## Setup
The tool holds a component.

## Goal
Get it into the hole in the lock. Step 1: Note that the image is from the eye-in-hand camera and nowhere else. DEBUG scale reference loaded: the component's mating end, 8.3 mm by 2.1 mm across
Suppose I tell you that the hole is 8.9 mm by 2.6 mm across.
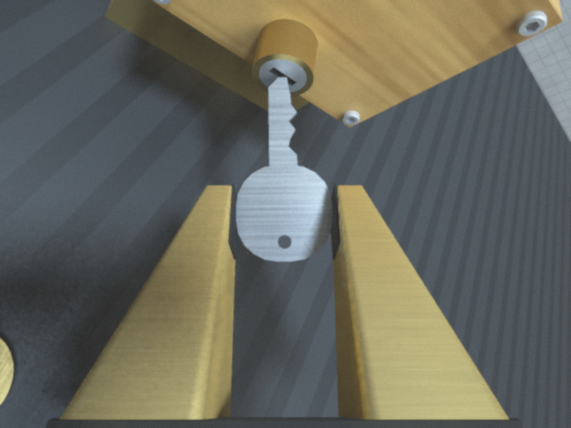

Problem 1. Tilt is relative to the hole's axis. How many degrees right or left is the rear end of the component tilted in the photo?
9° right.
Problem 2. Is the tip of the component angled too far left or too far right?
Too far left
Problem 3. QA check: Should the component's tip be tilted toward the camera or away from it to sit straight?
The tip should be tilted 19° away from the camera.
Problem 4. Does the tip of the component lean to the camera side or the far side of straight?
It leans to the camera side, by 19°.
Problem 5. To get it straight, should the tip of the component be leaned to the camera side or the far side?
Lean it 19° to the far side.
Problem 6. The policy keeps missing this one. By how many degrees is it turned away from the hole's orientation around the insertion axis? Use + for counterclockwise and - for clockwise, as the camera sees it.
38°
